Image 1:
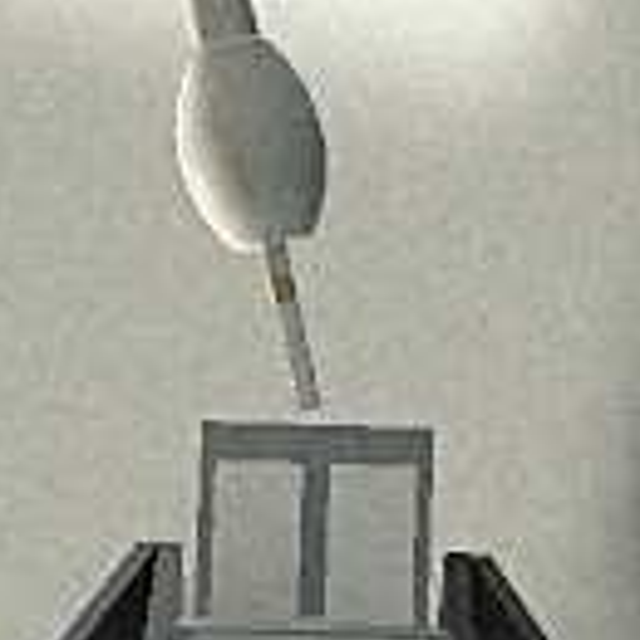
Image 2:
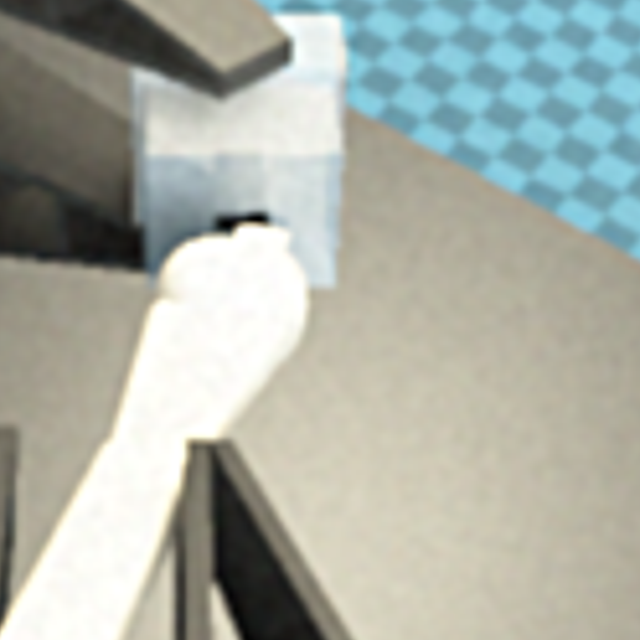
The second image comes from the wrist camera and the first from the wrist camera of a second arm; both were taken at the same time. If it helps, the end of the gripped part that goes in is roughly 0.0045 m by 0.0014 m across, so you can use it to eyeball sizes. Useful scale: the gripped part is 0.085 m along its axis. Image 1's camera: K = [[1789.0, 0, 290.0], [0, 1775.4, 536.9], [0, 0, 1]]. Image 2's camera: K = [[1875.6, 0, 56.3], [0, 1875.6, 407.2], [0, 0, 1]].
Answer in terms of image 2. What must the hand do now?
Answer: Tilt the gripped part's rear end 10.7° right and 15.9° away from the camera, pivoting on its tip. Roll it 4.0° counterclockwise, as seen from its rear end. Shift the gripped part 2.0 mm left. Then slide it straight in.
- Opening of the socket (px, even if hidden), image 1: [316, 445]
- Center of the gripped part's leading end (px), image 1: [311, 408]
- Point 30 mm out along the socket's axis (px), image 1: [330, 46]
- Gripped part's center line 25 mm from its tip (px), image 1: [235, 71]
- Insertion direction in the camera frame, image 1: [-0.04, 0.99, -0.10]
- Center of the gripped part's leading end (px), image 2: [264, 235]
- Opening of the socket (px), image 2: [242, 223]
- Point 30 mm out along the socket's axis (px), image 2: [256, 415]
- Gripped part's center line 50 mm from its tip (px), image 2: [157, 453]
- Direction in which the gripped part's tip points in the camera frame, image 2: [0.25, -0.40, 0.88]
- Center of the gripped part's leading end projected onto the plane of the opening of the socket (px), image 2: [262, 218]
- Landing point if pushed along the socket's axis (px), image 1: [309, 449]
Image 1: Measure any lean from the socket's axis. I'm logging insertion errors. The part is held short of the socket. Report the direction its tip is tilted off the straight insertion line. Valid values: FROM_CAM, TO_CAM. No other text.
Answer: FROM_CAM
